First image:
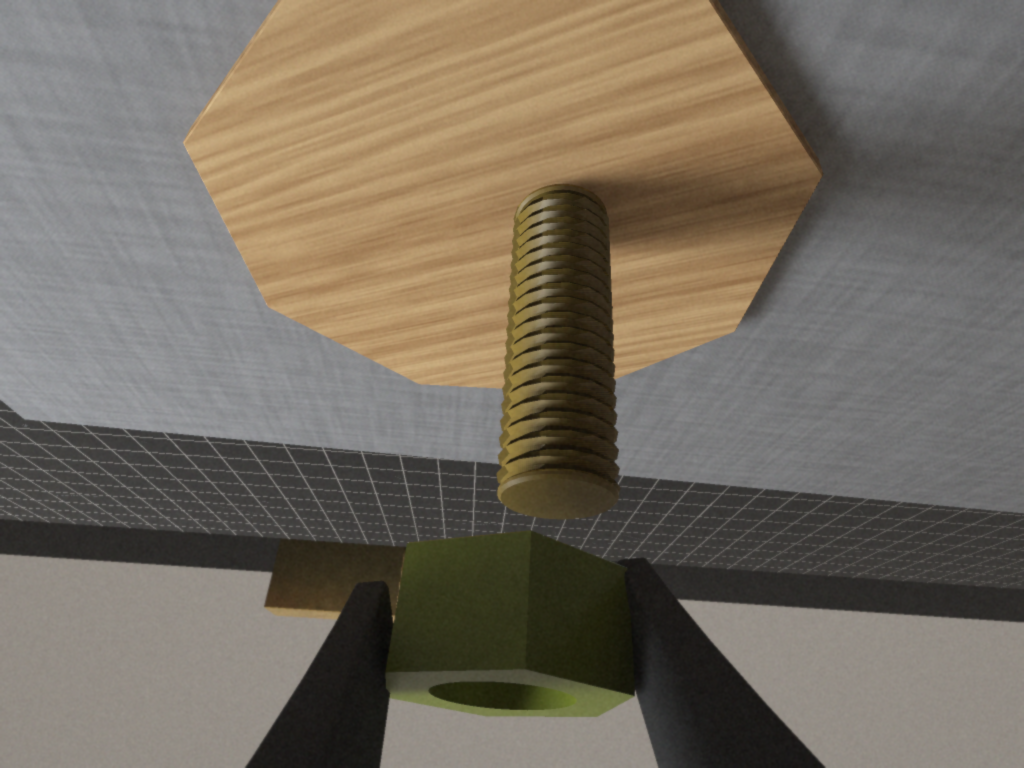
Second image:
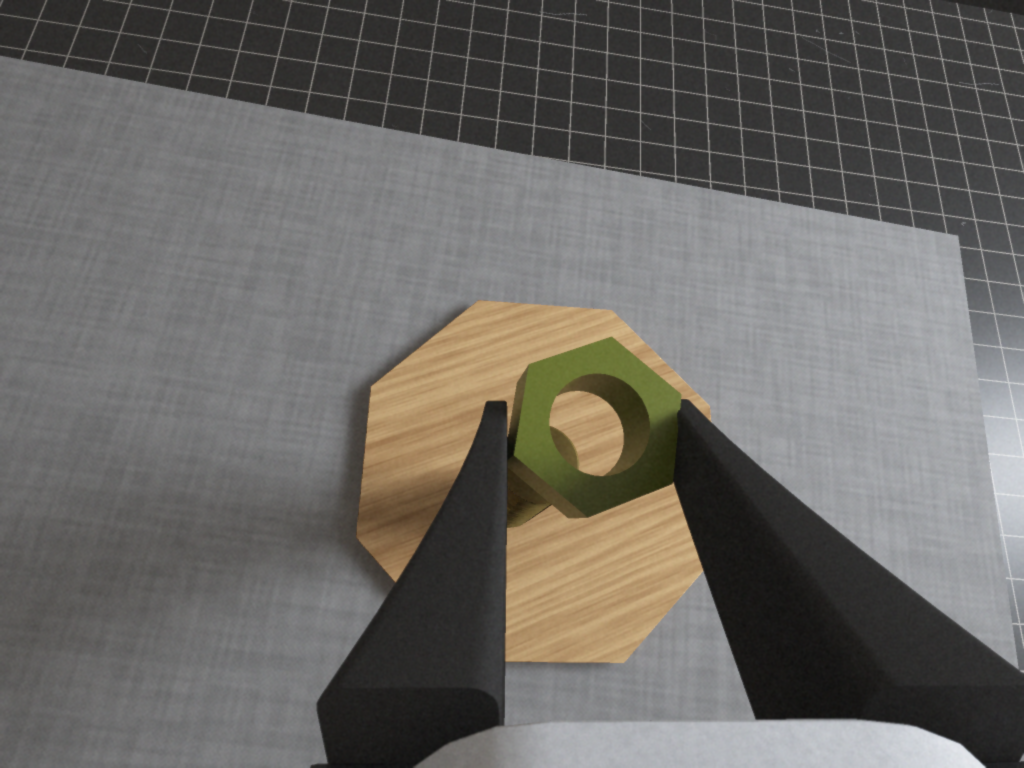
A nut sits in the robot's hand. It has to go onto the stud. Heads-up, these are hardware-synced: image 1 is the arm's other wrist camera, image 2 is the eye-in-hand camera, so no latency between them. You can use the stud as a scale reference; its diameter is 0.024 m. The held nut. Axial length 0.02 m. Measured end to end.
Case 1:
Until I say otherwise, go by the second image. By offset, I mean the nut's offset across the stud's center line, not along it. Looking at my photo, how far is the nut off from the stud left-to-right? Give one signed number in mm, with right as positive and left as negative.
+8.4 mm
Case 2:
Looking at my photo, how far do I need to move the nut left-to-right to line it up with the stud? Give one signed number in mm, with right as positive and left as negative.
-8.4 mm
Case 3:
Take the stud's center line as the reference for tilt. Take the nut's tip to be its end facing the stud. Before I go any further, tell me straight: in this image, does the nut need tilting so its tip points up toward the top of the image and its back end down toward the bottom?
No
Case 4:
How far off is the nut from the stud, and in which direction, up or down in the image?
4.9 mm up
